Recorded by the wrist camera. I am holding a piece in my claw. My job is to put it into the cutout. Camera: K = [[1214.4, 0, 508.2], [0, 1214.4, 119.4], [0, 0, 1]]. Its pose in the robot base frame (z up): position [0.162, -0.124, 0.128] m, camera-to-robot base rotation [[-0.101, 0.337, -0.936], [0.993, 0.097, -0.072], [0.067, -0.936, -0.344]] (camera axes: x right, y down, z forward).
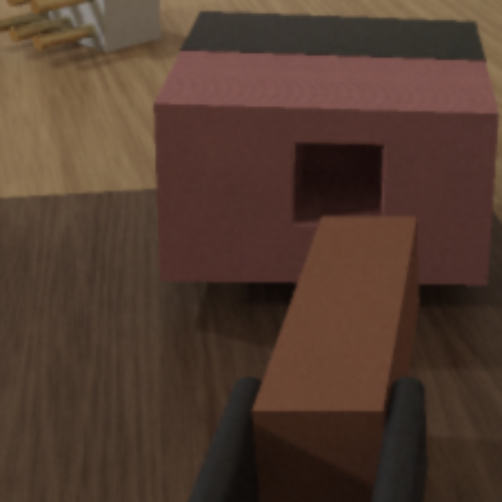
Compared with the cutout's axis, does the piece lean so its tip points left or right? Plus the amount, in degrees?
6° right

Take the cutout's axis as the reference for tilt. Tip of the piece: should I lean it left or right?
Left.

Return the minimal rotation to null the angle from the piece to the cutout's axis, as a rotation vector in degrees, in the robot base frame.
[0, 1, 6]

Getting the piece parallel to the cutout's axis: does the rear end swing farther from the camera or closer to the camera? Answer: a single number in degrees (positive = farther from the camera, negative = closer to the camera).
+1

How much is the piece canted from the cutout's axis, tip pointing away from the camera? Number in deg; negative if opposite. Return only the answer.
+1

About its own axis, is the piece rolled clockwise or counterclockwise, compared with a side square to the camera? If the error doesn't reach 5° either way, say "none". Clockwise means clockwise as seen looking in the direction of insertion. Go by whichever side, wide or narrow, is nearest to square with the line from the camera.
Counterclockwise

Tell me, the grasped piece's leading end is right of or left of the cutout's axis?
Right

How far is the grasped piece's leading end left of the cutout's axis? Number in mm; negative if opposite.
-6.7

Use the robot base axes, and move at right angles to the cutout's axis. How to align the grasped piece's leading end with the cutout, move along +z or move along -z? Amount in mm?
0.3 mm +z

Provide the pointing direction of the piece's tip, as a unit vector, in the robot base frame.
[-0.99, -0.10, -0.02]

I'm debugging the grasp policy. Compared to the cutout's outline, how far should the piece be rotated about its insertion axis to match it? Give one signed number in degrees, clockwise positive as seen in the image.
4°

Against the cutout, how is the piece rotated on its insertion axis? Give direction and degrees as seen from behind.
Anticlockwise 4°

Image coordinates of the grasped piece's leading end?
[371, 259]

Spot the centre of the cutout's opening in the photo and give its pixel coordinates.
[338, 185]

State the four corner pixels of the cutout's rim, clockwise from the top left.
[294, 143], [383, 145], [381, 225], [294, 224]

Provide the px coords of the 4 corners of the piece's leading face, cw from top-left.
[321, 216], [417, 216], [419, 301], [326, 301]

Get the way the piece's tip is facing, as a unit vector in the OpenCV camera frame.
[0.00, -0.33, 0.94]

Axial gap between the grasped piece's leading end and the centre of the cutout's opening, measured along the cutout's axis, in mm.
31.6 mm

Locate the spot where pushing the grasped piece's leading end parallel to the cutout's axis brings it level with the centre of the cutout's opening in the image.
[372, 187]

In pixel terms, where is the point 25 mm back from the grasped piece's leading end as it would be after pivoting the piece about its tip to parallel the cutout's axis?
[369, 332]
